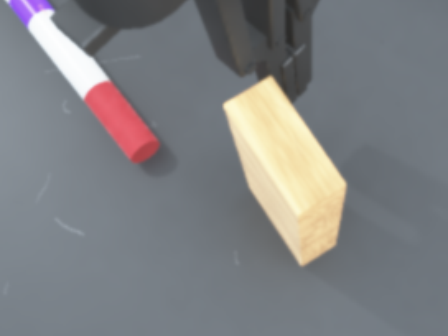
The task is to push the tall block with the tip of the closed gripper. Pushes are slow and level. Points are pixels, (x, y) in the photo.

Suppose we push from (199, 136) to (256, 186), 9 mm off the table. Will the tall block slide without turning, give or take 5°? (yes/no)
yes
